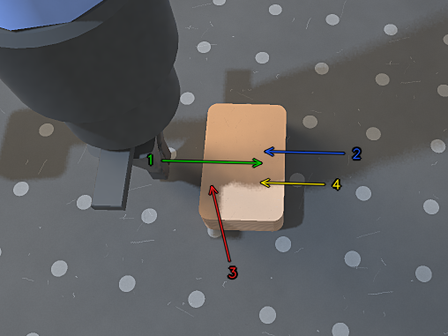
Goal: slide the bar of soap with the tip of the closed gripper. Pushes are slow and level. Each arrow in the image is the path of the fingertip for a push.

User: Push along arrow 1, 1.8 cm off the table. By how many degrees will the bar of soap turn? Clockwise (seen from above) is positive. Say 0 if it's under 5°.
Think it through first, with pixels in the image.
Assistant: The push goes from (162, 160) to (260, 163).
In the image, it goes mostly right.
The center of mass is at (245, 166). Projected to the push's height, it's at (244, 162).
The push's line passes through the center of mass.
Pushing right, through the center of mass, slides it with almost no turn.
Answer: 0
